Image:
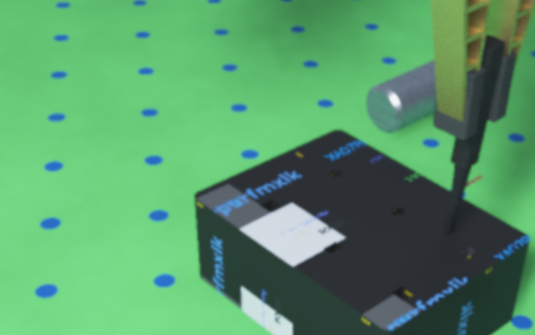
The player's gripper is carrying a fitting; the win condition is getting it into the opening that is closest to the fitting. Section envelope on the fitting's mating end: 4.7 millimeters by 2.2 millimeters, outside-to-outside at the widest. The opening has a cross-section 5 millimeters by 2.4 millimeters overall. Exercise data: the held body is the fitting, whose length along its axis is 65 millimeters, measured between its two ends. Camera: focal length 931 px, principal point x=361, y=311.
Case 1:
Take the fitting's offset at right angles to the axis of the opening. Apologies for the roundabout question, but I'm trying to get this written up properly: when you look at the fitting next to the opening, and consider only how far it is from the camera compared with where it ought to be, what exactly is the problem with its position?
It's too far from the camera
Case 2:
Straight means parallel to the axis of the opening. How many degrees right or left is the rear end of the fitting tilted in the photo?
3° right.
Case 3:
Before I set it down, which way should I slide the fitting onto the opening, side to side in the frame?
Right
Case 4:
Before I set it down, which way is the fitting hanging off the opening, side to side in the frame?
Left
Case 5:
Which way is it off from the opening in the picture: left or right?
Left
